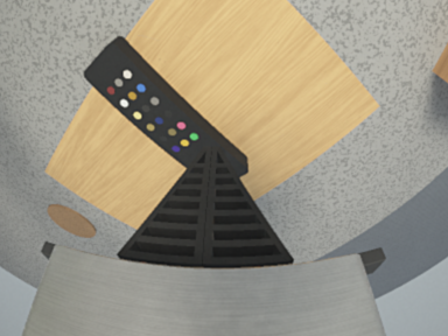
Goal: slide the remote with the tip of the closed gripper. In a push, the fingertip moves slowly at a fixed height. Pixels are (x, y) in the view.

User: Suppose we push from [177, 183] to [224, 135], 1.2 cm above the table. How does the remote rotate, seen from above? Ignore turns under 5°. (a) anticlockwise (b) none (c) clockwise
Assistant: a
